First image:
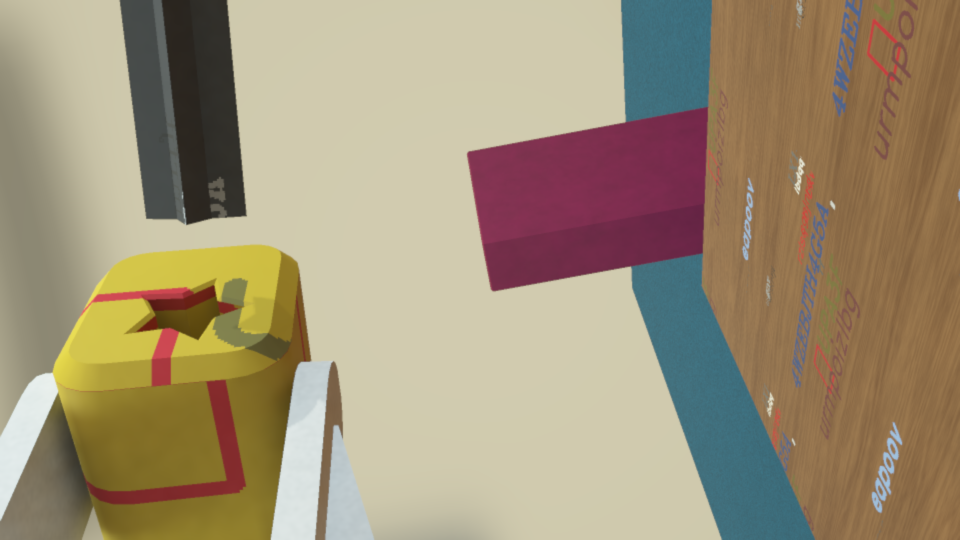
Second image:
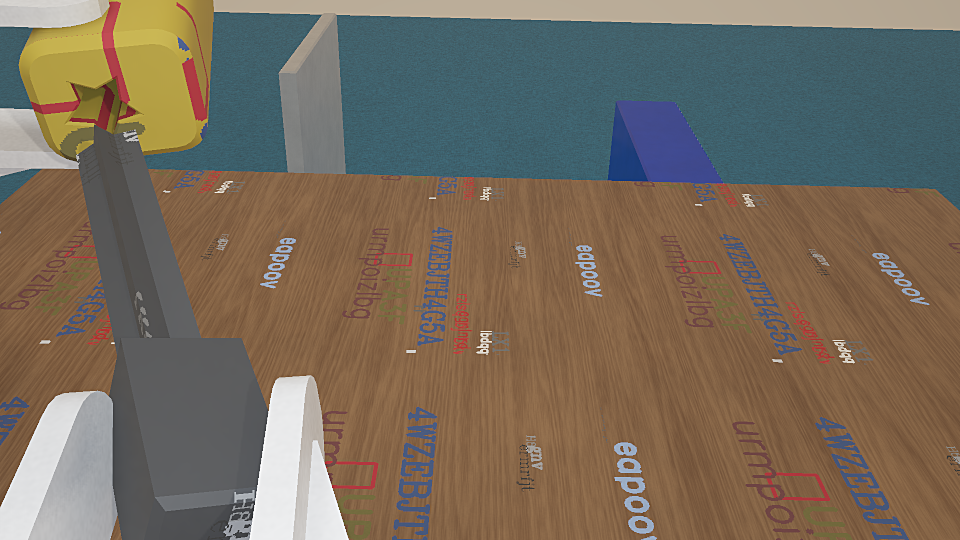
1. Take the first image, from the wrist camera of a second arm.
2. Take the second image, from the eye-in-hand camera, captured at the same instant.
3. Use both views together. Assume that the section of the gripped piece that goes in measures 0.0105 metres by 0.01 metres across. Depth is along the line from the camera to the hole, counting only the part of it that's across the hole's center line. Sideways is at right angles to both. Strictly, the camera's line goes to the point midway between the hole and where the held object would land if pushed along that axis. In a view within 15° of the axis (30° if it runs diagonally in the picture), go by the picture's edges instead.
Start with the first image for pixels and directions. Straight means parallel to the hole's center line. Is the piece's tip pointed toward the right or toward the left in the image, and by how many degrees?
Toward the left, 5°
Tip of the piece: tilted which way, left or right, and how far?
5° to the left
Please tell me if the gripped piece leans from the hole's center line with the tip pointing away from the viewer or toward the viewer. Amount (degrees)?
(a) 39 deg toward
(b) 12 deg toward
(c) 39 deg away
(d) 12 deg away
b
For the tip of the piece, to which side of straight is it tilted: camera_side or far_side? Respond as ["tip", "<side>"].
["tip", "camera_side"]
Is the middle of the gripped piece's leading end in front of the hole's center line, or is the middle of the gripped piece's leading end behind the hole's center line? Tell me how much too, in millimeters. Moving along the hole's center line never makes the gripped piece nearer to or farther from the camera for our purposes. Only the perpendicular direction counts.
Behind, 1.3 mm
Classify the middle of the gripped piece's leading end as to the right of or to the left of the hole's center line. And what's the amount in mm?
Right, 3.3 mm
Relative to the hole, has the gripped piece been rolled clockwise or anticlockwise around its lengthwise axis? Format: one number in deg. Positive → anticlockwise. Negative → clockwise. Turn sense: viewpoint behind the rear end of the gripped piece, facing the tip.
-23
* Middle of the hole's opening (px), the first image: (187, 308)
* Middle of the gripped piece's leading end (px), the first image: (201, 214)
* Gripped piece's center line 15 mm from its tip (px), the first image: (186, 71)
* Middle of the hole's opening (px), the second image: (101, 108)
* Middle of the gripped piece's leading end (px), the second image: (110, 150)
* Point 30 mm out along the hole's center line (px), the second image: (77, 200)
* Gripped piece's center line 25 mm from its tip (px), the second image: (132, 231)
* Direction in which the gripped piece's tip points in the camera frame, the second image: [-0.43, -0.58, 0.69]
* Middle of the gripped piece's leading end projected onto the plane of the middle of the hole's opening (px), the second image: (117, 121)
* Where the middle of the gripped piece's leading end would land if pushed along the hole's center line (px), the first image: (216, 297)
